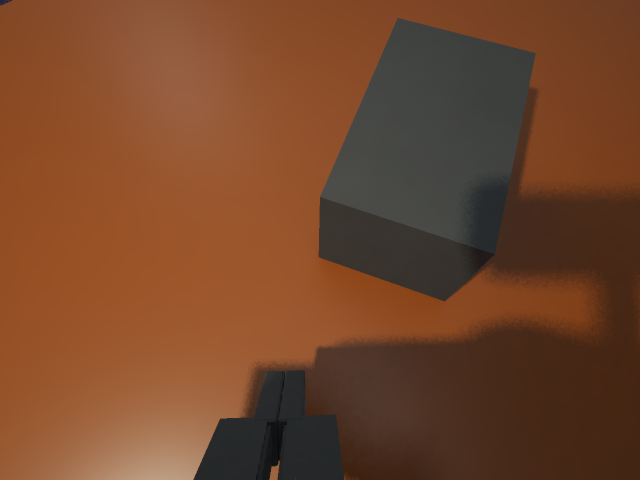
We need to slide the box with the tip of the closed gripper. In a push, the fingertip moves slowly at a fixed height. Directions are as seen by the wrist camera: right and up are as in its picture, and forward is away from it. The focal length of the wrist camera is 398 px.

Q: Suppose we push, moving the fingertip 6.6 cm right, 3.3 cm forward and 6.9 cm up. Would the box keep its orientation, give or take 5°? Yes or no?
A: No
